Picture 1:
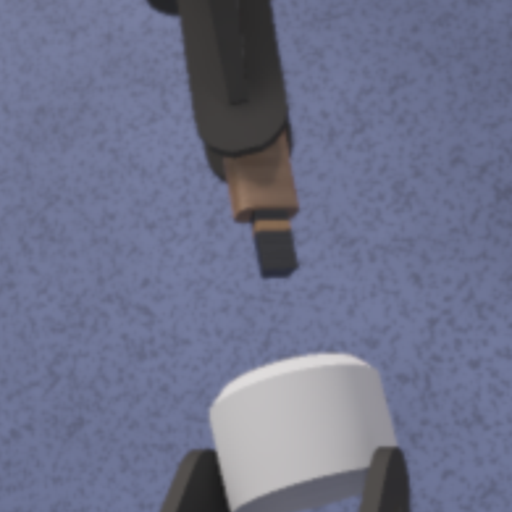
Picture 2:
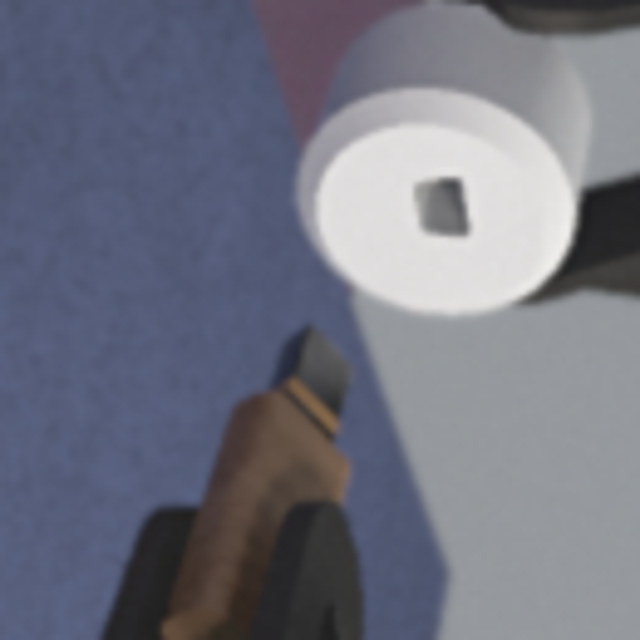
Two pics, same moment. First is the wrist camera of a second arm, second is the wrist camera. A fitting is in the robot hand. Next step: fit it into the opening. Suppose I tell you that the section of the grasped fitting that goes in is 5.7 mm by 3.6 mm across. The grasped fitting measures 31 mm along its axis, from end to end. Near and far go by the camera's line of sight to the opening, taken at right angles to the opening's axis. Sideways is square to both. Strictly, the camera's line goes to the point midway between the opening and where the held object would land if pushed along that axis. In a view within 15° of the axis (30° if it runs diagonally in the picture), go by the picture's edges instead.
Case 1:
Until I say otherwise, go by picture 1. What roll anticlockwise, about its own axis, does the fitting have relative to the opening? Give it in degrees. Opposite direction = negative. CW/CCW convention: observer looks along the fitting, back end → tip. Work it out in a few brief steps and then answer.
Across its tip, its midline runs from [261, 274] to [295, 272]
Matched to the opening, that would run from [260, 278] to [296, 268]
So it's rolled about 29° anticlockwise
=> 29
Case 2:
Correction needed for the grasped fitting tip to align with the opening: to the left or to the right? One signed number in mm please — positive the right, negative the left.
-0.2
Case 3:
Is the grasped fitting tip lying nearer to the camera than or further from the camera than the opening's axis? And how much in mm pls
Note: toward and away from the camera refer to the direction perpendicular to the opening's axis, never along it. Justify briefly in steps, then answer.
Picture 1: tip at [278, 273], opening at [299, 376]
Picture 2: tip at [316, 353], opening at [441, 208]
Let g be the gap along the axis, d the offset away from picture 1's camera, and s the offset to the right in picture 1
s ≈ 0.2 mm
In picture 1 it looks 15.5 mm out along the axis: 0.96 g - 0.27 d = 15.5
In picture 2 it looks -6.6 mm across the axis (right is positive): -0.92 d - 0.4 s = -6.6
Solving: g = 18.1 mm, d = 7.1 mm
=> further, 7.1 mm
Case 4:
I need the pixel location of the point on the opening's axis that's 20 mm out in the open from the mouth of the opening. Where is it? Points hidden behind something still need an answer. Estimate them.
[271, 243]
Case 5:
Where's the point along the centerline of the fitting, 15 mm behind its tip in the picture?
[261, 184]
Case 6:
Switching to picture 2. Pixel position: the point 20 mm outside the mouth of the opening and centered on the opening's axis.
[399, 365]
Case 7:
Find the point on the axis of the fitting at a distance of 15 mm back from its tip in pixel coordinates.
[276, 491]
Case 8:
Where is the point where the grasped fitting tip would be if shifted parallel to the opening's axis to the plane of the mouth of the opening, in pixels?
[360, 212]
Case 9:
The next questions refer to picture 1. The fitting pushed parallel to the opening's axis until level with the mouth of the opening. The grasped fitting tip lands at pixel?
[303, 389]
